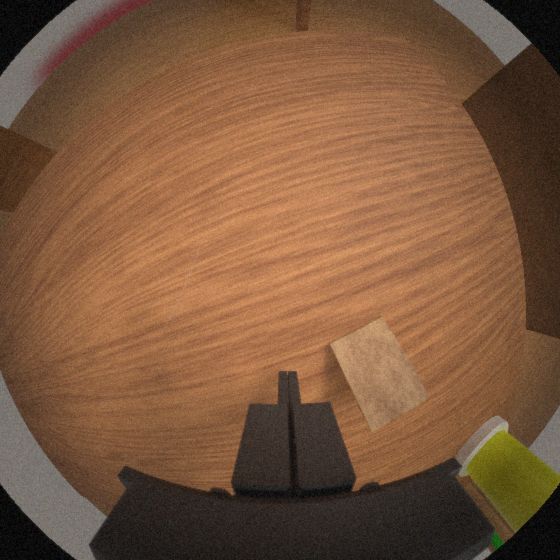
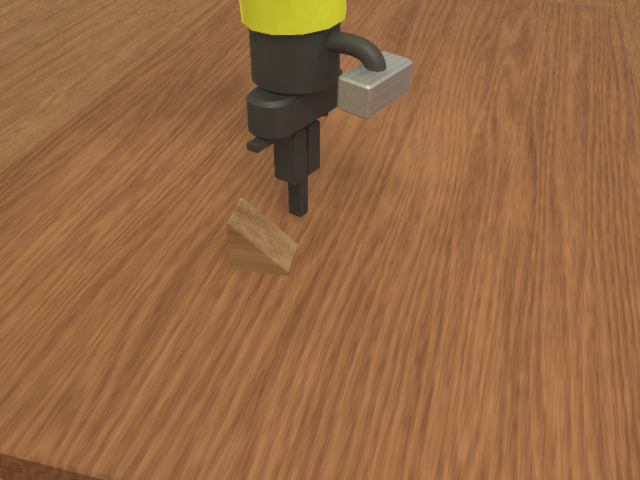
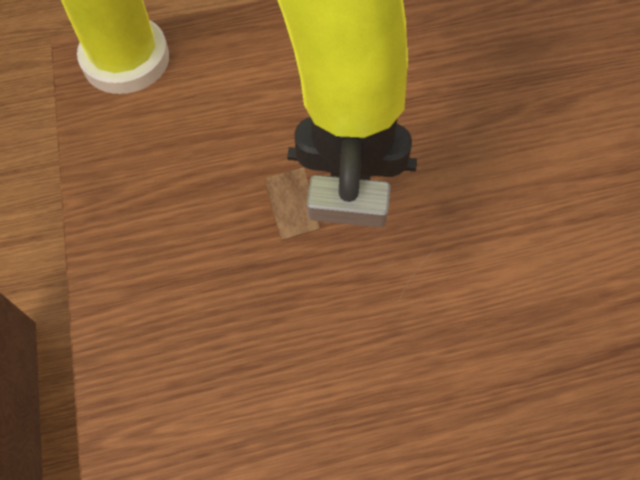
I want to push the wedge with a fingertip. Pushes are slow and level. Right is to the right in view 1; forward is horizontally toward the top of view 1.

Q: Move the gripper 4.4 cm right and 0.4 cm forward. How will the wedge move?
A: It slides, and turns clockwise by about 25° (seen from above).

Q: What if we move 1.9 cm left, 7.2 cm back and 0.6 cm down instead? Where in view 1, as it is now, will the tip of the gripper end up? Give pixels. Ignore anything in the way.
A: (260, 452)
